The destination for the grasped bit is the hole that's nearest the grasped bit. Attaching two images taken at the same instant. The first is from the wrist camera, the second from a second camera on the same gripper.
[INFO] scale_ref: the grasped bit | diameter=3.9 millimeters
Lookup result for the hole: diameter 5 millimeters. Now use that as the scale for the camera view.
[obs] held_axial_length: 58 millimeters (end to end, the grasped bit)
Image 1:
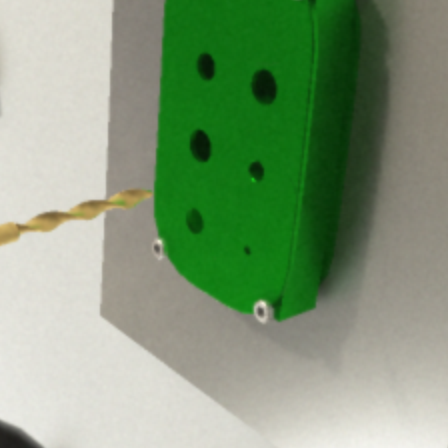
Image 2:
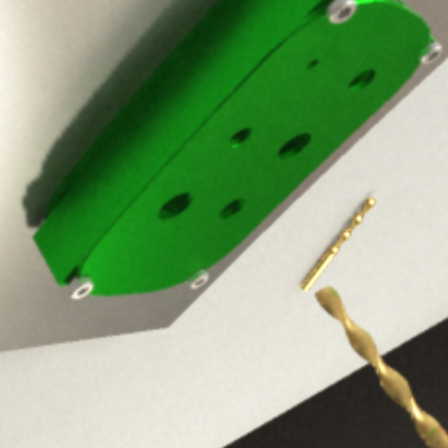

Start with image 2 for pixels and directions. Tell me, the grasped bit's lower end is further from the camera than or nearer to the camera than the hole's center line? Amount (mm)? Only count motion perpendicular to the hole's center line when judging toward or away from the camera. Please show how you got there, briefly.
Image 2: leading end at (322, 290), hole at (240, 137)
Image 1: leading end at (147, 193), hole at (256, 171)
Let g be the gap along the axis, d the offset away from image 2's camera, and s the offset to the right in image 2
s ≈ -3.6 mm
In image 2 it looks 30.4 mm out along the axis: 0.9 g + 0.44 d = 30.4
In image 1 it looks -0.6 mm across the axis (down is positive): -0.78 d + 0.62 s = -0.6
Solving: g = 34.8 mm, d = -2.1 mm
So: nearer, 2.1 mm

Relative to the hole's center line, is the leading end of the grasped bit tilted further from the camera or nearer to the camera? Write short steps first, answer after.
If it were straight, the grasped bit would be seen about 75° from end-on
It's seen about 73° from end-on
Its rear end leans 75 - 73 = 2° nearer to the camera, so its leading end points further from the camera
So: further

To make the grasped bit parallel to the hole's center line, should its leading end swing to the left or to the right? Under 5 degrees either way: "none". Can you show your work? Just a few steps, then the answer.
Leading end at (322, 290)
30 mm back along its center line: (424, 423)
If it were straight, that would be at (420, 427)
The difference has a component of 5.9 px to the right
At about 5.79 px/mm, that's 5.9 / 5.79 = 1.0 mm
Its rear end leans asin(1.0 / 30) = 2° that way, so its leading end points to the left
So: none
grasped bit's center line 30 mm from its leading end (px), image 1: (23, 228)
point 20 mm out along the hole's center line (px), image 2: (296, 217)
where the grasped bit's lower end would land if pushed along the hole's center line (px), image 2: (222, 144)
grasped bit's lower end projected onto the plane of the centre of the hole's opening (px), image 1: (267, 166)
